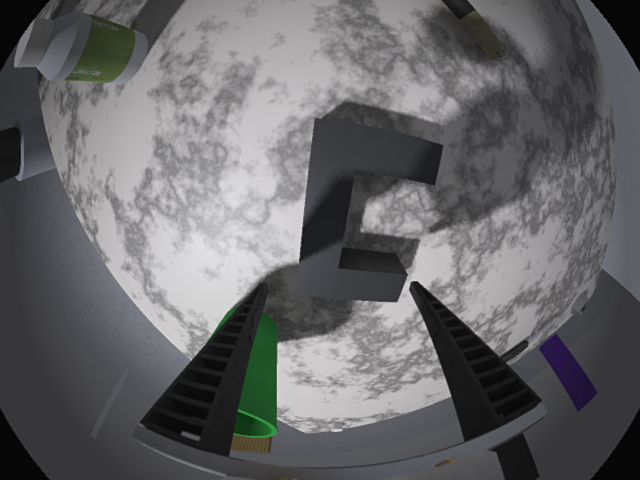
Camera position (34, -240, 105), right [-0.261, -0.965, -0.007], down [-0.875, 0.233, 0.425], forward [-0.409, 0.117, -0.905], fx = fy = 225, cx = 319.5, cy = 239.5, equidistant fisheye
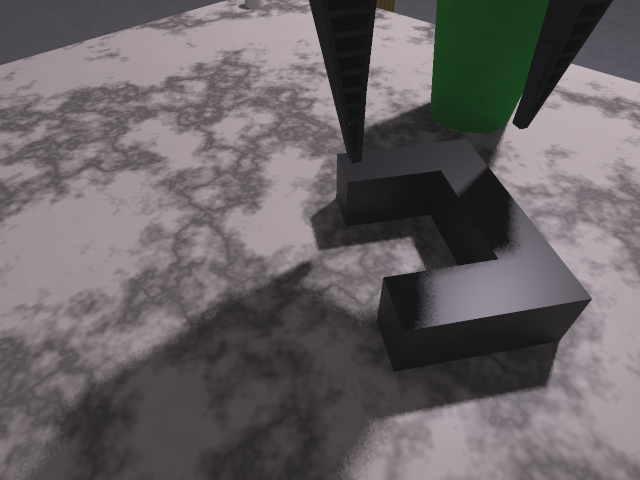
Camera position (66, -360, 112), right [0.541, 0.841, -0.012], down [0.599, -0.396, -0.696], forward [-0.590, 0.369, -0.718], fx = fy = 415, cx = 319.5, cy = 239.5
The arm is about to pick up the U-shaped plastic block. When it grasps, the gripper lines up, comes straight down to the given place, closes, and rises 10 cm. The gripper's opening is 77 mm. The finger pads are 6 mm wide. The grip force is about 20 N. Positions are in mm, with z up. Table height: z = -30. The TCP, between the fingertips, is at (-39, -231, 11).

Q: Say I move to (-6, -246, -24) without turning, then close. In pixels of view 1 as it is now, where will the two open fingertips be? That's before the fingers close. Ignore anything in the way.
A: (283, 204) and (408, 205)

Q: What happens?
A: It's held firmly, and lifts cleanly.

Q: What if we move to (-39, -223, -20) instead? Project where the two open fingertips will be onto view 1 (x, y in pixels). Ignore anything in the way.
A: (267, 261) and (383, 260)

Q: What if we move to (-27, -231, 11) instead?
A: (260, 269) and (408, 268)
